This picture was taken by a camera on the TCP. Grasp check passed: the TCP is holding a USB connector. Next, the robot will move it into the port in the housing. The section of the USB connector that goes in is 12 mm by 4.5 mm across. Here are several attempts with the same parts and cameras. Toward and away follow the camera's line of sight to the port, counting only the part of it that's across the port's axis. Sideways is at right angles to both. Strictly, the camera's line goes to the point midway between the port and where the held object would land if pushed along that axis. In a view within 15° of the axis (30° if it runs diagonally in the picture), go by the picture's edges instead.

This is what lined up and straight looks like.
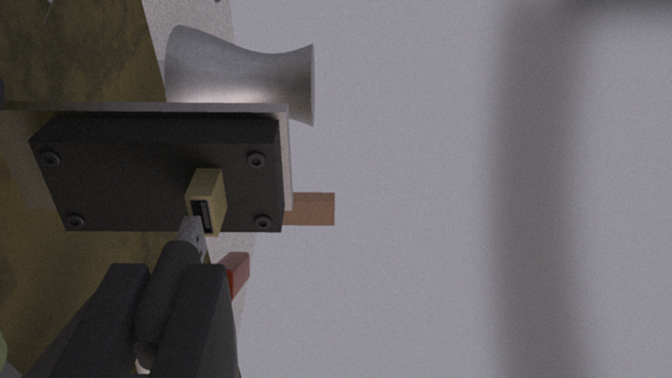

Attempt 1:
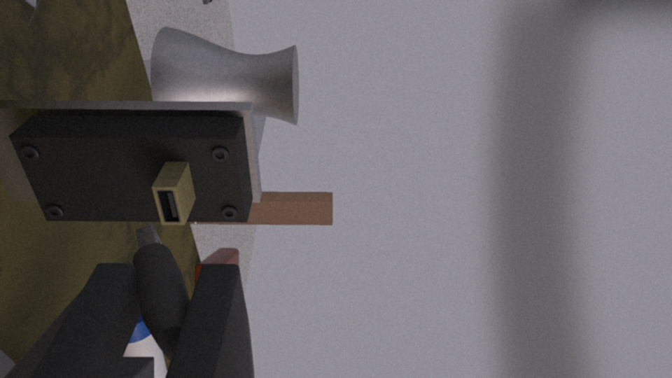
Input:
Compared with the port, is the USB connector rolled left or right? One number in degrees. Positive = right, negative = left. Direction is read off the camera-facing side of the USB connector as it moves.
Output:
-10

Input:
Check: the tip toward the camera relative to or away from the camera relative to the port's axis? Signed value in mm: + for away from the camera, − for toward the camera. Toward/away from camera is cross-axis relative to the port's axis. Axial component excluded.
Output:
-3.3

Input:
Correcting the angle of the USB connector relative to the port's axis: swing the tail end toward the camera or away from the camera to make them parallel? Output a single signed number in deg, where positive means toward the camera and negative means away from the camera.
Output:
-18

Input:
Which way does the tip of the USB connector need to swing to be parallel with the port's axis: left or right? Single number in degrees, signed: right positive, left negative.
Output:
19
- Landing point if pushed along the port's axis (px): (172, 199)
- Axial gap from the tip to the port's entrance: 19.9 mm
